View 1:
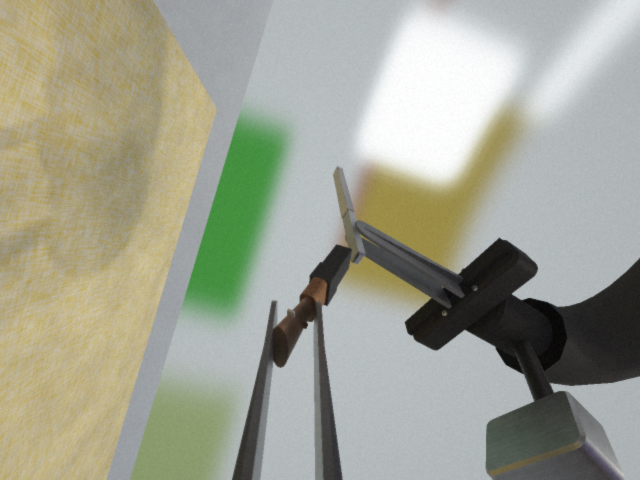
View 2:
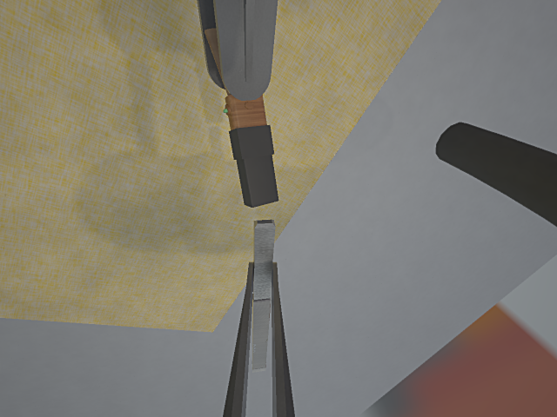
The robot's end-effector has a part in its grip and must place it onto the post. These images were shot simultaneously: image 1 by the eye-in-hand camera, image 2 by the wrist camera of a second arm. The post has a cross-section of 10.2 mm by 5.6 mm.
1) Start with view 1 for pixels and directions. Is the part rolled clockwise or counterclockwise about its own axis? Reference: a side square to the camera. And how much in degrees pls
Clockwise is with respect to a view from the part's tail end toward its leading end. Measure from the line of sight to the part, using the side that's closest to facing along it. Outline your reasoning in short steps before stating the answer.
Across its leading end, its midline runs from (334, 253) to (350, 258)
Square to the camera, that would run from (335, 251) to (349, 261)
So it's rolled about 21° counterclockwise
=> counterclockwise, 21°

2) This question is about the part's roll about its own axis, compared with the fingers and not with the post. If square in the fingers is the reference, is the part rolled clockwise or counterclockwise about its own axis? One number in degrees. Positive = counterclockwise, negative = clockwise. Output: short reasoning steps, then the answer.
Across its leading end, its midline runs from (334, 253) to (350, 258)
Square in the fingers, that would run from (334, 253) to (350, 258)
So it's rolled about 0°
=> 0

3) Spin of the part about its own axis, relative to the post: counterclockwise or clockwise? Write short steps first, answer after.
Across its leading end, its midline runs from (334, 253) to (350, 258)
Matched to the post, that would run from (335, 251) to (349, 261)
So it's rolled about 21° counterclockwise
=> counterclockwise

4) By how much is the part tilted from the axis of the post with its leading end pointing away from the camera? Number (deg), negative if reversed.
+9

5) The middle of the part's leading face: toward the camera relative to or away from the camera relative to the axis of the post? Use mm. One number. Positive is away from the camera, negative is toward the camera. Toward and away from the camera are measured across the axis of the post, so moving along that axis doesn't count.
-7.1

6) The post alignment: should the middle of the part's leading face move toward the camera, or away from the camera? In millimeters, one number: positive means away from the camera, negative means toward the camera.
+7.1

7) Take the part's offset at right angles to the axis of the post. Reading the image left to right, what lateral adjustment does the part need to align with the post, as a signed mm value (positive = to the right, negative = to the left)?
+9.9 mm

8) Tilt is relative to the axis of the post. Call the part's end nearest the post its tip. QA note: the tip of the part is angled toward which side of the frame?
Right

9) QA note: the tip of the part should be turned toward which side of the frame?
Left
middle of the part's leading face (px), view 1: (342, 256)
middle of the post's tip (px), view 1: (358, 259)
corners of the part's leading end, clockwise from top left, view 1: (336, 243), (352, 248), (349, 268), (333, 263)
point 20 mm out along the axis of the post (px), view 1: (363, 278)
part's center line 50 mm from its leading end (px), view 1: (309, 304)
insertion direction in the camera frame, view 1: [-0.05, -0.53, 0.84]
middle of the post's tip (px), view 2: (264, 221)
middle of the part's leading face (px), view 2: (261, 203)
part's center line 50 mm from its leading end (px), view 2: (245, 103)
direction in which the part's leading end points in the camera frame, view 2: [0.14, 0.96, 0.23]
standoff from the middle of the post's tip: 2.6 mm
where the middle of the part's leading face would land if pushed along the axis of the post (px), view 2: (261, 207)
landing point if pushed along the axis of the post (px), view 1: (342, 253)
